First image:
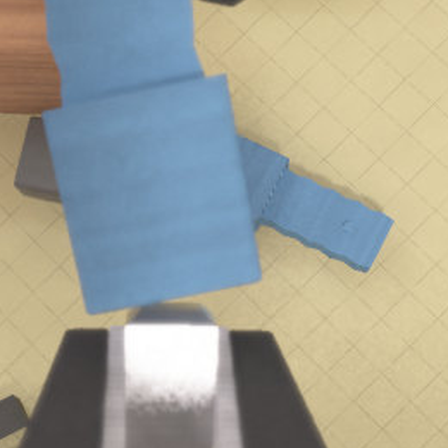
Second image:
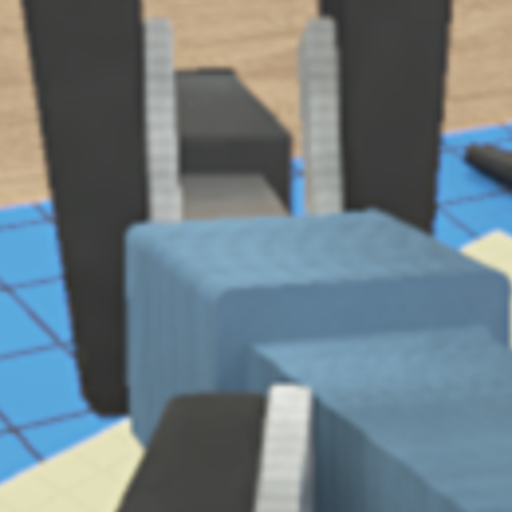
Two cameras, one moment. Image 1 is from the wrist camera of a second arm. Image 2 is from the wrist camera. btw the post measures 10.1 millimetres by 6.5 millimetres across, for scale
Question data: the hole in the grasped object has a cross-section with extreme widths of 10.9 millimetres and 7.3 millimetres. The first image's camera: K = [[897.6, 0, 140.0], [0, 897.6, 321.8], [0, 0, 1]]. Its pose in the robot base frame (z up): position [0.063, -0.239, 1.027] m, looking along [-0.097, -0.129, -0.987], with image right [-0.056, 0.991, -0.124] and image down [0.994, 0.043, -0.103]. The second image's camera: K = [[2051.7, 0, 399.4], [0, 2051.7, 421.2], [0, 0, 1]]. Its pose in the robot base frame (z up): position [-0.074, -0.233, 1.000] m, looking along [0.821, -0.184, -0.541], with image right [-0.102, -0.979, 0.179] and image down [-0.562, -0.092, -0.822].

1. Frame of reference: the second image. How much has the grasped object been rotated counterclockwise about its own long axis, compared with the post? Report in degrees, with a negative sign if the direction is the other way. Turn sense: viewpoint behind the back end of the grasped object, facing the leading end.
0
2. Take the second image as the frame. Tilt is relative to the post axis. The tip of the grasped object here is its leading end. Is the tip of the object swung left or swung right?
It's swung left.
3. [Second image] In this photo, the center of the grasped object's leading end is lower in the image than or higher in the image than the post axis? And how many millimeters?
higher, 0.1 mm
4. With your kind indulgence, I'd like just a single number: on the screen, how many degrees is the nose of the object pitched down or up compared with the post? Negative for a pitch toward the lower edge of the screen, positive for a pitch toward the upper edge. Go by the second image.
+2°
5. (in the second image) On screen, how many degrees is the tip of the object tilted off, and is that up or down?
2°, up
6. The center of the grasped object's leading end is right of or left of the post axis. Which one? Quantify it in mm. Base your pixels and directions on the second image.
left, 0.2 mm
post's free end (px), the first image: (170, 305)
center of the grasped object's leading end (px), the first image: (172, 286)
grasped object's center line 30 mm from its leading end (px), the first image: (118, 14)
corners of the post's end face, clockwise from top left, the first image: (141, 302), (200, 302), (201, 309), (140, 308)
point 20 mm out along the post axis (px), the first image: (174, 126)
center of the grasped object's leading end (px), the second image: (260, 325)
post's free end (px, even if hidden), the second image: (259, 320)
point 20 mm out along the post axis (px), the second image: (289, 385)
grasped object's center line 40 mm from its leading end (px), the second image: (488, 493)
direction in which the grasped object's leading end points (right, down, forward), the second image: [-0.36, -0.26, 0.89]
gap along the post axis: 2.3 mm
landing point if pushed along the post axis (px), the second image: (257, 319)
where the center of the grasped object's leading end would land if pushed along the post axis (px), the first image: (172, 306)
